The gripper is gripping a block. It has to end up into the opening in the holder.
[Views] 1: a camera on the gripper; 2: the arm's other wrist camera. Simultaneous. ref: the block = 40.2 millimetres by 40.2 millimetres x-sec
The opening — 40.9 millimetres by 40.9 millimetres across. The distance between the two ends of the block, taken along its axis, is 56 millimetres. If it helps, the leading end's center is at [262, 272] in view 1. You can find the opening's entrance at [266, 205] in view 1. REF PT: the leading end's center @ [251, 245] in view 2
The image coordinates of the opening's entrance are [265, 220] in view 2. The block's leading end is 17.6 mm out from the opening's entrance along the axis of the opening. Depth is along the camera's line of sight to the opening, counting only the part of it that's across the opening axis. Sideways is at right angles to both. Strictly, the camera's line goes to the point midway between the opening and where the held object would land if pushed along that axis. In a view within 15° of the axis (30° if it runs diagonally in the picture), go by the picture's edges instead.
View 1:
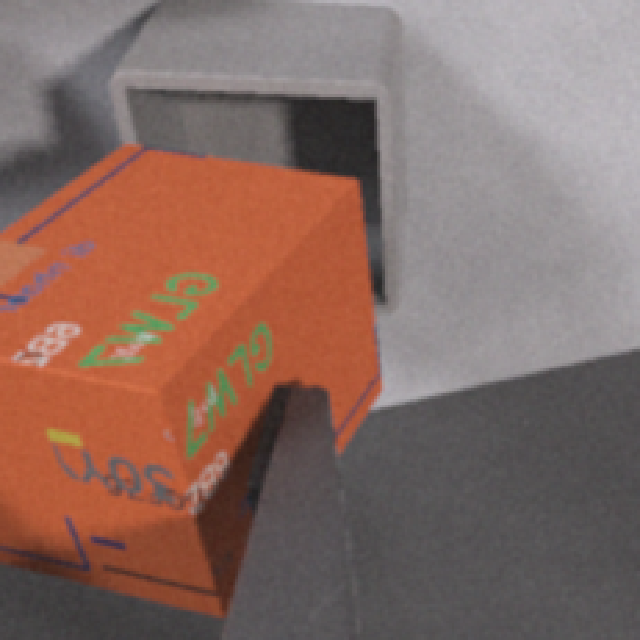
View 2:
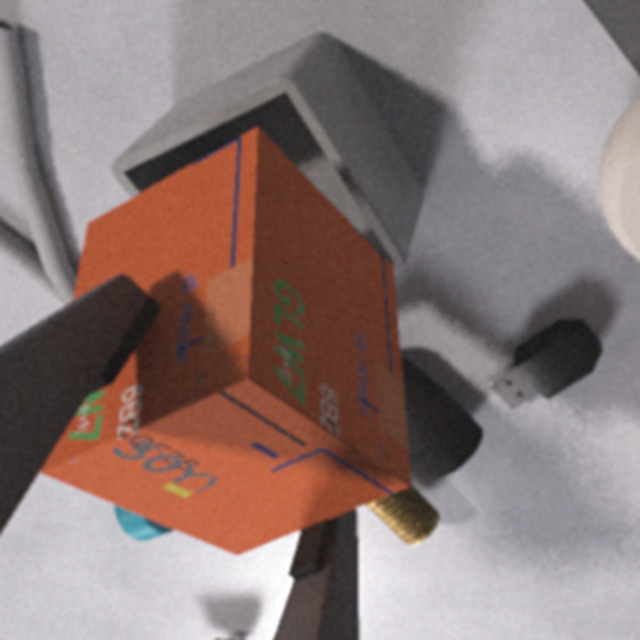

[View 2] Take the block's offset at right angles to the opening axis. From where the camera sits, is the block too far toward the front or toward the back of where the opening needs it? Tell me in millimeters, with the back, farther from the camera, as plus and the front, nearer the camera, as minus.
-3.4 mm
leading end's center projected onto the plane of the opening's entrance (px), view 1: [276, 221]
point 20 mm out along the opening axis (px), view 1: [250, 263]
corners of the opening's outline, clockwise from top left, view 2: [122, 172], [286, 91], [395, 264], [248, 326]
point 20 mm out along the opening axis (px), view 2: [239, 262]
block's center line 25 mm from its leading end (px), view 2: [247, 339]
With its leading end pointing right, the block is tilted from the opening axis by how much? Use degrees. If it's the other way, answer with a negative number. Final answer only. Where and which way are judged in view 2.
-18
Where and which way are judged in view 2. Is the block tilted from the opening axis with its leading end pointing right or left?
left
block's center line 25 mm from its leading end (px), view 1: [184, 354]
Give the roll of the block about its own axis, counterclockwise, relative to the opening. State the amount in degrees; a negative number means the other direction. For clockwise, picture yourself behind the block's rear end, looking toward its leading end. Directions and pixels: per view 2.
+3
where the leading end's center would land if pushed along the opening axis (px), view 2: [273, 209]
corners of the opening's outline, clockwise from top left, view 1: [124, 87], [376, 98], [386, 304], [169, 299]
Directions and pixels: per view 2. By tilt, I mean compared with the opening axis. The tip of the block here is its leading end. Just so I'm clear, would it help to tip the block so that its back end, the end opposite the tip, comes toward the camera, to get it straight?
Yes
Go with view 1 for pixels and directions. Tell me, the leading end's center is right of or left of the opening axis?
right
